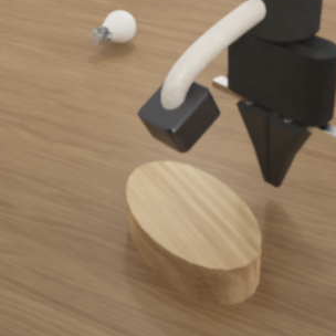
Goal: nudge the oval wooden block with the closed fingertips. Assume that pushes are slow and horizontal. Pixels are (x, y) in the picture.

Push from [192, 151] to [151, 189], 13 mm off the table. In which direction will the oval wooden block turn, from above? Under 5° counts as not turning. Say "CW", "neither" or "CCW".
CCW
